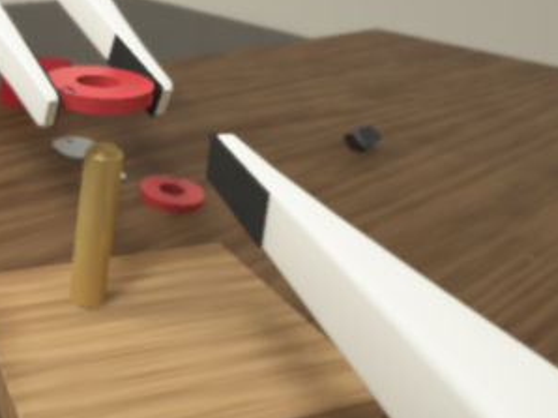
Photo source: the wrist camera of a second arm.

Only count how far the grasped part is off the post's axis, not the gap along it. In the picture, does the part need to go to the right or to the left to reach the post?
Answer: It needs to go to the right.
